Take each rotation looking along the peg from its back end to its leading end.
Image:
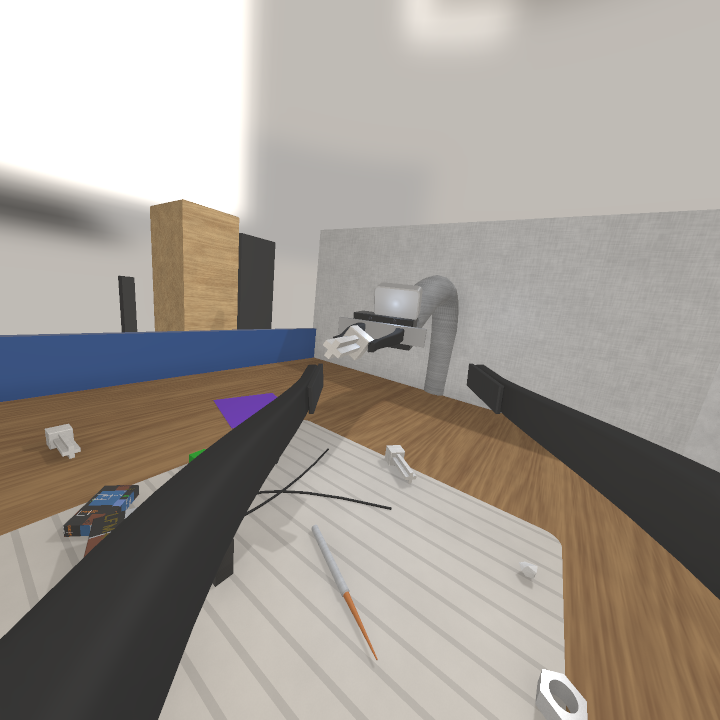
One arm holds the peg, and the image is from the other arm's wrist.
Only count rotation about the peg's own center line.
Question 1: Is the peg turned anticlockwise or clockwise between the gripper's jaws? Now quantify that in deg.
Anticlockwise, 31°

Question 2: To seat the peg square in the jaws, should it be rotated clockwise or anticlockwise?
Clockwise
